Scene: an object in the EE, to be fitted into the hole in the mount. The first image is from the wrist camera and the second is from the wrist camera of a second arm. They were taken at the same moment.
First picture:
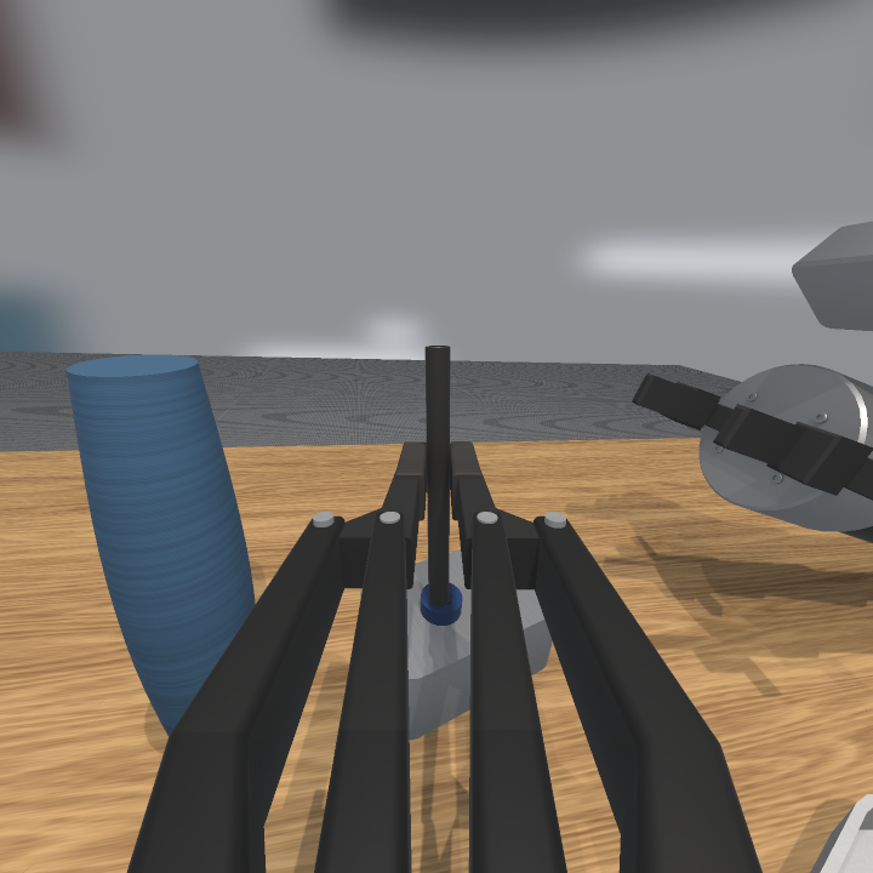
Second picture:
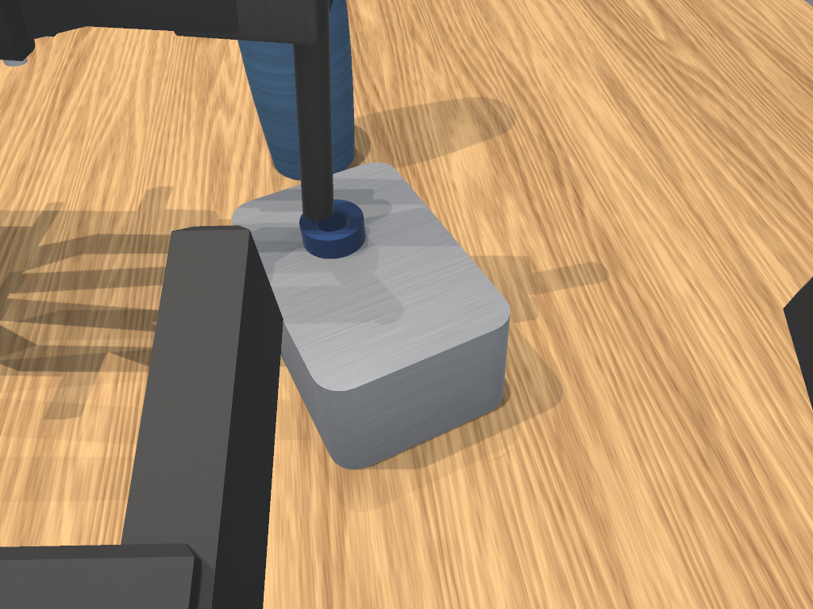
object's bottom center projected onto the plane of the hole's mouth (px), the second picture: [319, 216]
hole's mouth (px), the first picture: [441, 596]
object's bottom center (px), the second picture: [318, 211]
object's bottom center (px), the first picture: [438, 599]
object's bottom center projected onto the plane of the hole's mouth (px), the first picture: [438, 602]
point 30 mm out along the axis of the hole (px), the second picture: [316, 126]
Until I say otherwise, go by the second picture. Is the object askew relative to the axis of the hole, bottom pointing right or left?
left
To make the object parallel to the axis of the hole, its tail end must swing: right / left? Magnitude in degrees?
left, 6°
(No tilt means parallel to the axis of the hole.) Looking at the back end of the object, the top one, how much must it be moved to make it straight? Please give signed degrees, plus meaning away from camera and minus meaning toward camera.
-3°
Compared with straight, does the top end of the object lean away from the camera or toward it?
away
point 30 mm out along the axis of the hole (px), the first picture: [446, 539]
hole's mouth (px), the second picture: [331, 219]
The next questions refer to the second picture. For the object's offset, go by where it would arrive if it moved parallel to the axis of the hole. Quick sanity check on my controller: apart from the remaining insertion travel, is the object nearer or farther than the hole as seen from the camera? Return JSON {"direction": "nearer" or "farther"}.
{"direction": "farther"}
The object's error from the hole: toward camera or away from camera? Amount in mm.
Away from camera, 2.1 mm.
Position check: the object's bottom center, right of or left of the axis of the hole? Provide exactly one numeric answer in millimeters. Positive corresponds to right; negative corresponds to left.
-3.3
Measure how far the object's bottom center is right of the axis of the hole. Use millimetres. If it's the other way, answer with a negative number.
-3.3
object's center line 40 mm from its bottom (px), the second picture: [312, 75]
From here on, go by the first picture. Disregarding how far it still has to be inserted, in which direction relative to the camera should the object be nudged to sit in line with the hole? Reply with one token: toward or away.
away
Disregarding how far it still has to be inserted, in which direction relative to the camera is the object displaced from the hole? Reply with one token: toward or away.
toward
